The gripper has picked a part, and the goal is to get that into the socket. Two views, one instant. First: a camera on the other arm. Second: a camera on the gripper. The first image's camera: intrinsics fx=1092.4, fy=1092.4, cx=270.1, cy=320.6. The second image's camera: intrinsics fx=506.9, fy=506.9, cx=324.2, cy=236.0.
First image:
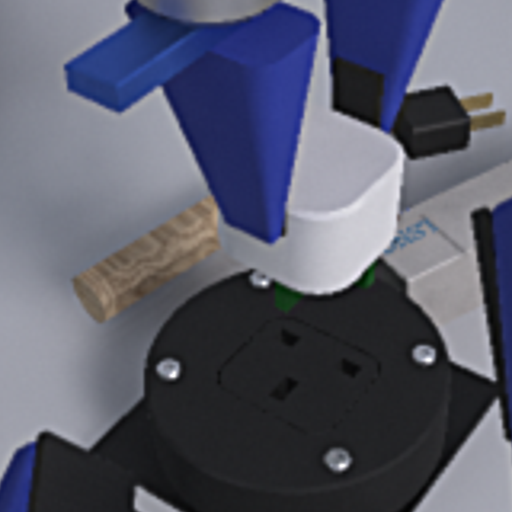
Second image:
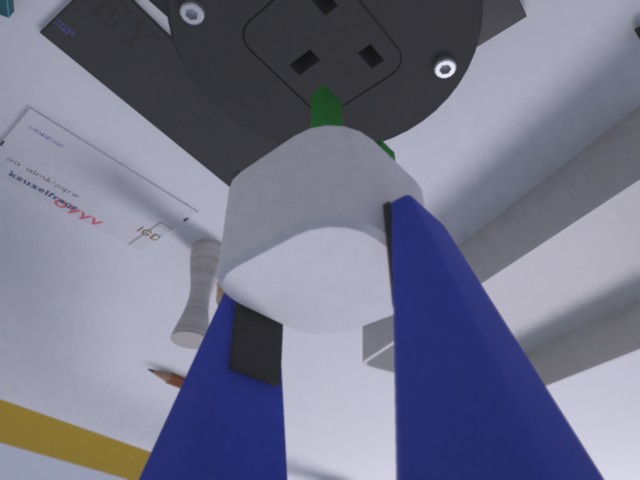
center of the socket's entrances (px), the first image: (298, 372)
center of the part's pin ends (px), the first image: (305, 285)
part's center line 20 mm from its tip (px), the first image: (307, 229)
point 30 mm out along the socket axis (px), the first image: (295, 299)
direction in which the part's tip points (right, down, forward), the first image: [0.00, 0.69, 0.72]
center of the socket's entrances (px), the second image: (323, 48)
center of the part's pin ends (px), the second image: (326, 142)
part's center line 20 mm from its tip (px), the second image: (326, 202)
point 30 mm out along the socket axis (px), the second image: (317, 114)
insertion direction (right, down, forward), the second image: [0.04, -0.80, 0.60]
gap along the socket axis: 37.3 mm
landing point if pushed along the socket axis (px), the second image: (331, 57)
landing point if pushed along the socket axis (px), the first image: (309, 377)
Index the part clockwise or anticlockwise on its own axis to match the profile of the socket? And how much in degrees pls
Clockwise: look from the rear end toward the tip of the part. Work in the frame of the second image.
0 degrees
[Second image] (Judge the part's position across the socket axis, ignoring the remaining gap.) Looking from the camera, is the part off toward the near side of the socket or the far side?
Far side
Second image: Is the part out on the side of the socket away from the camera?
Yes
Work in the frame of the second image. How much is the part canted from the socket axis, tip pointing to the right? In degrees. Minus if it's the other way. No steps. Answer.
-3
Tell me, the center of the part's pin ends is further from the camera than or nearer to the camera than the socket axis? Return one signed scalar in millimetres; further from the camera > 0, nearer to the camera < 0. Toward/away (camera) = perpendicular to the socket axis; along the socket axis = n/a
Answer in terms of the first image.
-2.2
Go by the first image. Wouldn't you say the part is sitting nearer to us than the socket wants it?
Yes
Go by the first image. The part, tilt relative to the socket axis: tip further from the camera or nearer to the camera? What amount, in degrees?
0 degrees
